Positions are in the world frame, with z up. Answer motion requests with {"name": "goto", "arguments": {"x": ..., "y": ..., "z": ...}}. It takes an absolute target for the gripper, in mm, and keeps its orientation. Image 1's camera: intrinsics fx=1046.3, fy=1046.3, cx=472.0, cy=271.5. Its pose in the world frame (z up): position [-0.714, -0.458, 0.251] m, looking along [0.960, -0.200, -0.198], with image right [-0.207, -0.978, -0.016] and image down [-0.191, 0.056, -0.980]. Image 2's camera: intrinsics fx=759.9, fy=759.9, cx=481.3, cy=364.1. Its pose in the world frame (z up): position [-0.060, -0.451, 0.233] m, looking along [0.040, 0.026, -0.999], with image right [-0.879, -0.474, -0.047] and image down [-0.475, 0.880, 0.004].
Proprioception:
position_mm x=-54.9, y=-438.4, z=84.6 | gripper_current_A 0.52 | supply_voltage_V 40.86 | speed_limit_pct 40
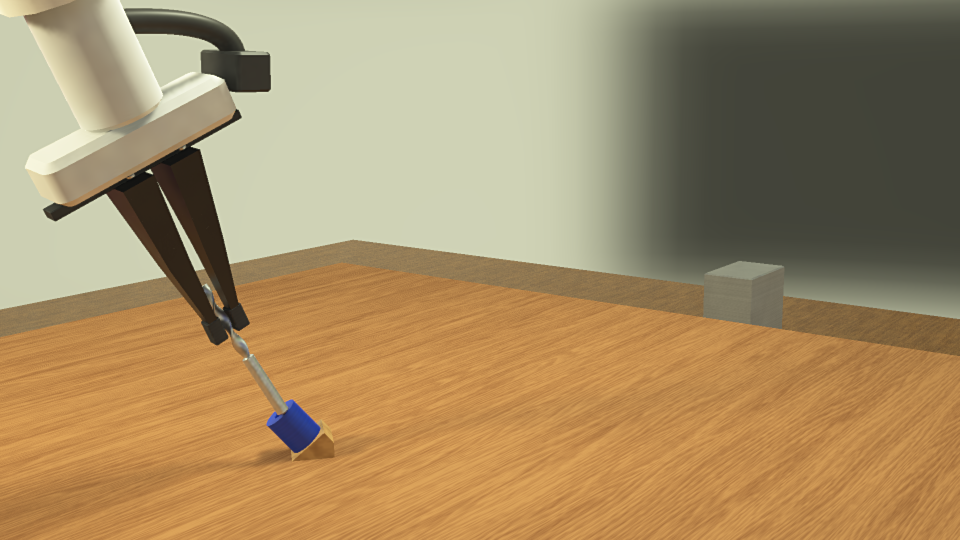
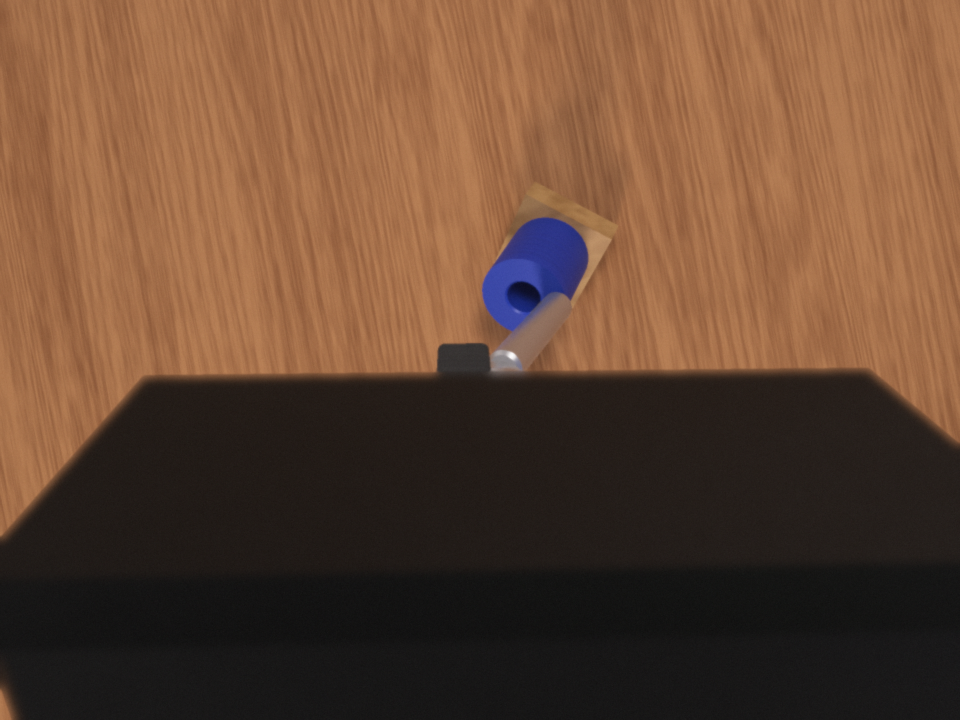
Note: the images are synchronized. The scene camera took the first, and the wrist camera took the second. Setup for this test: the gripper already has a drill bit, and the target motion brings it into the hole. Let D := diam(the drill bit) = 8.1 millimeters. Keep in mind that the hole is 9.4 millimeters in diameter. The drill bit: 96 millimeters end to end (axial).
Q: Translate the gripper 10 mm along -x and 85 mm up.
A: {"name": "goto", "arguments": {"x": -64.9, "y": -438.4, "z": 169.6}}
